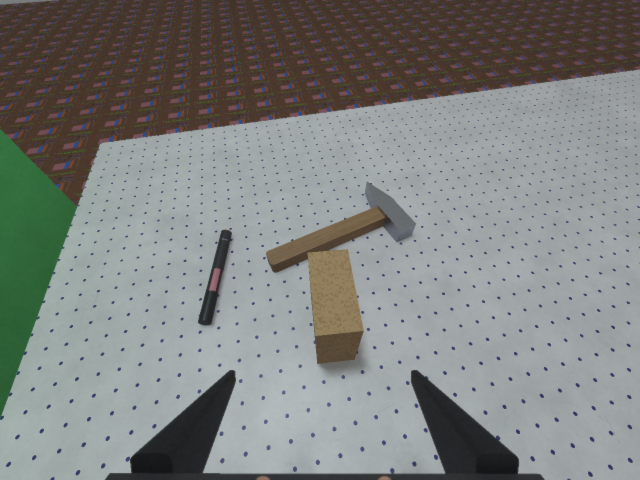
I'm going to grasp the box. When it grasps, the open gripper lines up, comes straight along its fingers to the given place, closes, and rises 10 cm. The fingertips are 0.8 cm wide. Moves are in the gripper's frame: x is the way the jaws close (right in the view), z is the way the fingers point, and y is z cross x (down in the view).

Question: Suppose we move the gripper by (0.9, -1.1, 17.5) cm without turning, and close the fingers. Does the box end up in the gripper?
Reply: Yes.

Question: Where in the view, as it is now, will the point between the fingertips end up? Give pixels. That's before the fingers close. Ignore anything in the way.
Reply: (330, 270)

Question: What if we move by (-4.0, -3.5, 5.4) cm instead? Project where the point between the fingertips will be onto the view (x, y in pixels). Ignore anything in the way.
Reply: (264, 280)

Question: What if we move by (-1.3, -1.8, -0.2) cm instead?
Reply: (297, 344)
